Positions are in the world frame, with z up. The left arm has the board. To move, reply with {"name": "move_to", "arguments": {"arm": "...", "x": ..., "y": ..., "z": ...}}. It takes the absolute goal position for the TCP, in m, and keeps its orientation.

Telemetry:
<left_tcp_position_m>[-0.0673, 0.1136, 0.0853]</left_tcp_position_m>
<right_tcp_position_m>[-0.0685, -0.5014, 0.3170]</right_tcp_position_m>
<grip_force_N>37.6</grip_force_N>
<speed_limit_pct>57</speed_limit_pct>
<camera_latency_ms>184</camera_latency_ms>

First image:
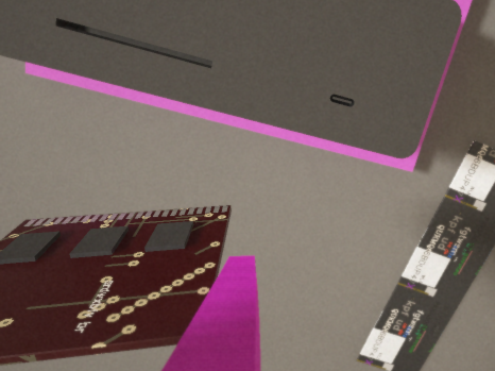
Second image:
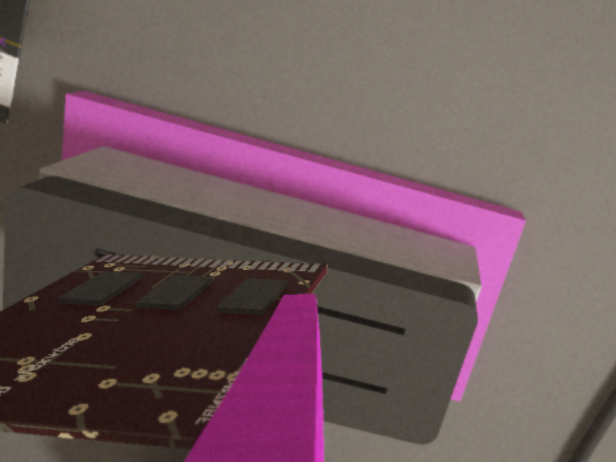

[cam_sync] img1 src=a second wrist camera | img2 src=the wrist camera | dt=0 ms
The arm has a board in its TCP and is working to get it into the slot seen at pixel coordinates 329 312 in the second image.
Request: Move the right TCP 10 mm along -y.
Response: {"name": "move_to", "arguments": {"arm": "right", "x": -0.0685, "y": -0.5114, "z": 0.3170}}
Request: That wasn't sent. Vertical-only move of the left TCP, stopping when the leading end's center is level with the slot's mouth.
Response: {"name": "move_to", "arguments": {"arm": "left", "x": -0.0673, "y": 0.1136, "z": 0.0389}}
